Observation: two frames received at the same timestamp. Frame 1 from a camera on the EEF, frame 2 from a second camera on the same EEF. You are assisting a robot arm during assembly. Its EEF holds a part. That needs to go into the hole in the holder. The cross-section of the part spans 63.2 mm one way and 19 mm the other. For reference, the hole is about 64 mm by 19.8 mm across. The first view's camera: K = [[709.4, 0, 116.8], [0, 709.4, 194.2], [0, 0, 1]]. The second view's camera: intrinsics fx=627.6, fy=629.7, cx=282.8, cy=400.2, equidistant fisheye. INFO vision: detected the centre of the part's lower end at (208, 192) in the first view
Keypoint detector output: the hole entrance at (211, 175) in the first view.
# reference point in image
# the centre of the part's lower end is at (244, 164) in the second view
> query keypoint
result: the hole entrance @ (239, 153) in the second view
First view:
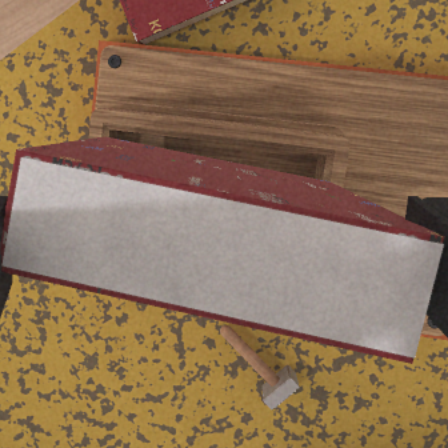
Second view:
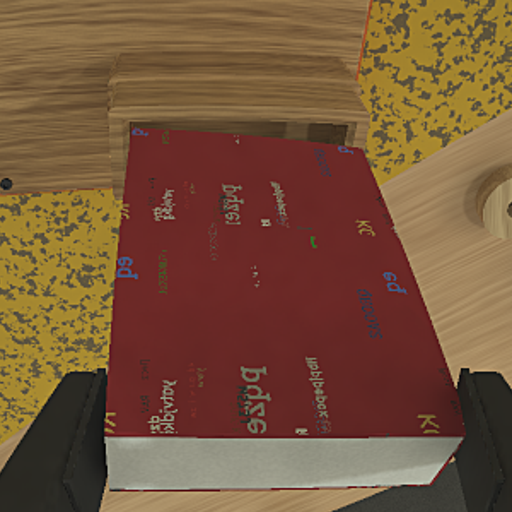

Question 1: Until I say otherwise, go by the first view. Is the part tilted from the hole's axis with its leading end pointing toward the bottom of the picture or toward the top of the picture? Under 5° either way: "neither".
neither

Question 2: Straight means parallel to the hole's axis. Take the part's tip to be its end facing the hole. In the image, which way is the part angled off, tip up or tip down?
Tip down
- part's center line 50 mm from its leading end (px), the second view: (263, 286)
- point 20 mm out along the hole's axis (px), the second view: (246, 188)
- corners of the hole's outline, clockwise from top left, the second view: (129, 124), (349, 127), (339, 183), (131, 183)

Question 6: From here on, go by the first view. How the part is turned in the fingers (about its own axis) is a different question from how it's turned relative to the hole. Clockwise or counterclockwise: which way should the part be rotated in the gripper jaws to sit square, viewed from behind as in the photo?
Counterclockwise

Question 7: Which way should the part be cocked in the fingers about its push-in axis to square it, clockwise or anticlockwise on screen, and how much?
anticlockwise, 11°

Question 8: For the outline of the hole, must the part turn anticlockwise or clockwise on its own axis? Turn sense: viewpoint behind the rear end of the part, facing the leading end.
anticlockwise
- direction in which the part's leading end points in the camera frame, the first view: [0.12, -0.10, 0.99]
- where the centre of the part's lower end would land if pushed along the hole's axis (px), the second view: (240, 143)
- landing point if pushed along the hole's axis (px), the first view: (209, 186)

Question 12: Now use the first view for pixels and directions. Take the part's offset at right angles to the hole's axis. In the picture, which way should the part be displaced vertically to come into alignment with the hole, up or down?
Up

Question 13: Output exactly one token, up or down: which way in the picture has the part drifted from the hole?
down

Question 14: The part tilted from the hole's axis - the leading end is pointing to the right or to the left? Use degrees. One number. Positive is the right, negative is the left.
-1

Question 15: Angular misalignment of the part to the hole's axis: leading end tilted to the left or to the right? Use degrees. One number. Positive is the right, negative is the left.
-1
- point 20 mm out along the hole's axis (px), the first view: (210, 184)

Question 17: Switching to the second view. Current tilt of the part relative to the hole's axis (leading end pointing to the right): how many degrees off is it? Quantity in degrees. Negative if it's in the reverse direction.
1
